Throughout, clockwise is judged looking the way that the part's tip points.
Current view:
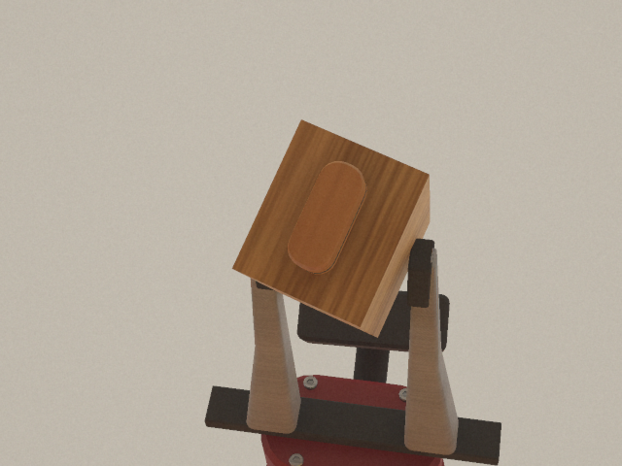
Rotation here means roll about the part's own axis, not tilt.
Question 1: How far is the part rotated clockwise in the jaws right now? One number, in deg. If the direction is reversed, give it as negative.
-18
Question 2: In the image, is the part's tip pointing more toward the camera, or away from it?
toward
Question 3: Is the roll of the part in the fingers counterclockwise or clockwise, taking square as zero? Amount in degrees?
counterclockwise, 18°
